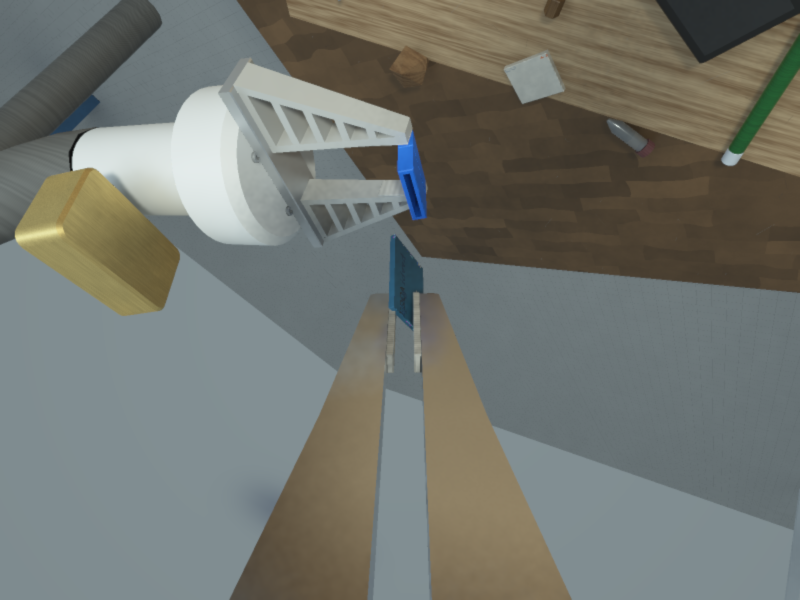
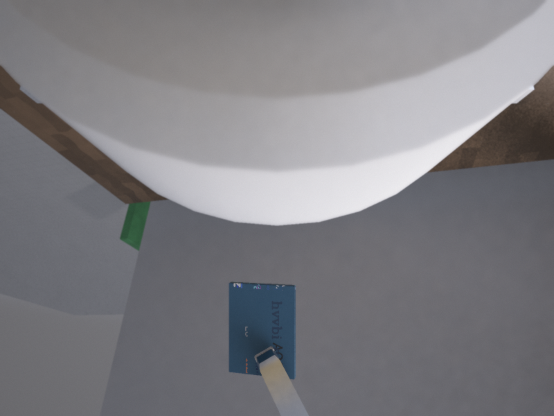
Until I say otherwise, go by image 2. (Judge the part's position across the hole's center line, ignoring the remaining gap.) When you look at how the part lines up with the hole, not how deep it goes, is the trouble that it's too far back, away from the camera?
No
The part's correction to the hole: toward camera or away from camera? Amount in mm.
Away from camera, 3 mm.
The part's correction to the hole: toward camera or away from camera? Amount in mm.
Away from camera, 3 mm.
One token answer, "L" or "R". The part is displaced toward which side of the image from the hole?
L
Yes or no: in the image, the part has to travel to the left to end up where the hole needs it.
No
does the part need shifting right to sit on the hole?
yes
